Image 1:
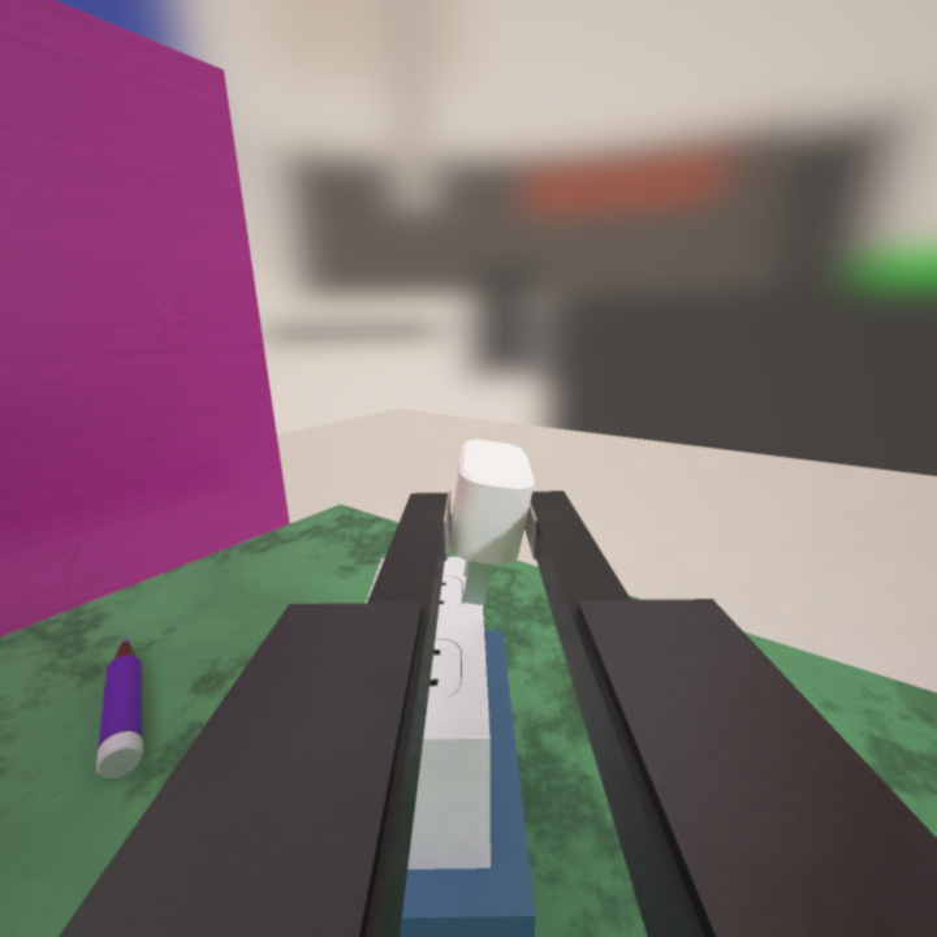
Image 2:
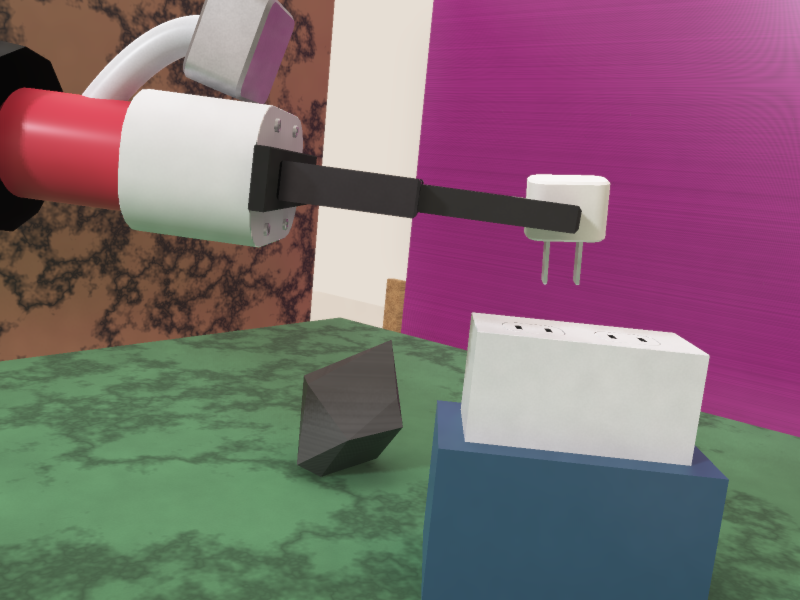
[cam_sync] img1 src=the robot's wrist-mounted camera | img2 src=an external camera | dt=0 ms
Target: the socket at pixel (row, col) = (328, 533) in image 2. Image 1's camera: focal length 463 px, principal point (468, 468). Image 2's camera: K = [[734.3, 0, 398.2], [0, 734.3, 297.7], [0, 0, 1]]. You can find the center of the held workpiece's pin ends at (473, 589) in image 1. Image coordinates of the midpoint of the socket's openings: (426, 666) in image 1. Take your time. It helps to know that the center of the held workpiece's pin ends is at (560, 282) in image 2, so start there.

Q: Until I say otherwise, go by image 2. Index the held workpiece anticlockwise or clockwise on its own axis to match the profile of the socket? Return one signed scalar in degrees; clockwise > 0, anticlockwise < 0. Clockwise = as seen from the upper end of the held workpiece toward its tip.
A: 0

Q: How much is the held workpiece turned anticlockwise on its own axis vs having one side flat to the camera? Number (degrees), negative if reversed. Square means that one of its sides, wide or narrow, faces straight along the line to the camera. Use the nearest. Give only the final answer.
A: 10

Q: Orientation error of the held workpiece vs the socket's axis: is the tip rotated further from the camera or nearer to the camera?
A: Further

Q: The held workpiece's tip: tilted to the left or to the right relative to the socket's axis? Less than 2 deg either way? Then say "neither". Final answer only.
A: Right

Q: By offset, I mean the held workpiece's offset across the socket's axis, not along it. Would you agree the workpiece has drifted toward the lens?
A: Yes

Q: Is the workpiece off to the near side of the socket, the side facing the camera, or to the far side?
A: near

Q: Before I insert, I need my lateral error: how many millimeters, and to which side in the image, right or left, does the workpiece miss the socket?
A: 8.3 mm, right

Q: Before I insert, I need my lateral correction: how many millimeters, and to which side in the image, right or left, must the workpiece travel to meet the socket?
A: 8.3 mm, left

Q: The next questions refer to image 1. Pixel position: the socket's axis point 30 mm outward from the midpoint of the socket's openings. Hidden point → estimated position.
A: (422, 578)

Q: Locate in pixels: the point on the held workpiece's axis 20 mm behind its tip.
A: (483, 531)

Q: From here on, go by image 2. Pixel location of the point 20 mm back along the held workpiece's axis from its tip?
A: (563, 234)

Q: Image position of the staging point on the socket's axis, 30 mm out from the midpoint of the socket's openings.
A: (542, 259)

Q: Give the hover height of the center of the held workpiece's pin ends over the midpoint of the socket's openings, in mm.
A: 22.5

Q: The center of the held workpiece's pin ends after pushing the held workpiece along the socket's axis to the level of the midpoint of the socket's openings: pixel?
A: (552, 337)

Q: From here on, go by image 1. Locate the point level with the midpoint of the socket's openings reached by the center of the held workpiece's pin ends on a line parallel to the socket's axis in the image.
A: (474, 652)
